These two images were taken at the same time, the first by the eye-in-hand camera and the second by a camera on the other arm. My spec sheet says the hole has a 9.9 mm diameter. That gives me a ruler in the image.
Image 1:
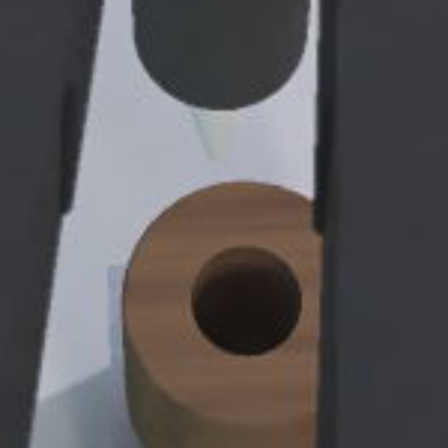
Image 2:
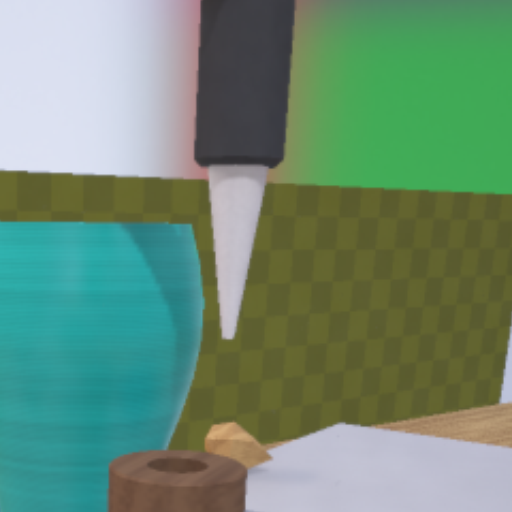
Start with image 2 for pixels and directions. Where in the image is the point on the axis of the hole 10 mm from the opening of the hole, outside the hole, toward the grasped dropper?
[180, 404]

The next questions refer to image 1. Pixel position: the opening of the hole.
[246, 300]

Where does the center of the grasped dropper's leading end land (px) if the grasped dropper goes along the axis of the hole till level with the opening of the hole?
[213, 231]

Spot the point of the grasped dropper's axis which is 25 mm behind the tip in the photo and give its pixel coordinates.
[220, 31]

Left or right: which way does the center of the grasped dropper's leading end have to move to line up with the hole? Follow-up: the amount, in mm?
Right, 3 mm

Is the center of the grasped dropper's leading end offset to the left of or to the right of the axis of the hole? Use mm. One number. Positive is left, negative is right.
+3

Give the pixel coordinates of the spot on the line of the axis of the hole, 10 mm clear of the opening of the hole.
[249, 264]

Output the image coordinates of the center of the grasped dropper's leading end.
[217, 150]

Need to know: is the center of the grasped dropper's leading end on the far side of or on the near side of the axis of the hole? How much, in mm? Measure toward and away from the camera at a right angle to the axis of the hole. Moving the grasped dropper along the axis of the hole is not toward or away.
Far side, 6 mm

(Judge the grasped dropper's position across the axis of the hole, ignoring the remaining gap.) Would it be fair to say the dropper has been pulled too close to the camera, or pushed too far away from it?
pushed

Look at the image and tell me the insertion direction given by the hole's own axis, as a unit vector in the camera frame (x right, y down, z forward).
[0.00, 0.54, 0.84]

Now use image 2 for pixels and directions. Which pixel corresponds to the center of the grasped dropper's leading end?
[227, 338]

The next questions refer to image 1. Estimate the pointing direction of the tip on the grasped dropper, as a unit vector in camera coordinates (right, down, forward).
[0.00, 0.54, 0.84]

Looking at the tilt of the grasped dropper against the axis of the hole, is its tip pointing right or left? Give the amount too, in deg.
Right, 1°

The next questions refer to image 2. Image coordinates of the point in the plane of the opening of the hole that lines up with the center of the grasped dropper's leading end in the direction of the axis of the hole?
[220, 466]

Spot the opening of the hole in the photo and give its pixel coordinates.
[177, 465]
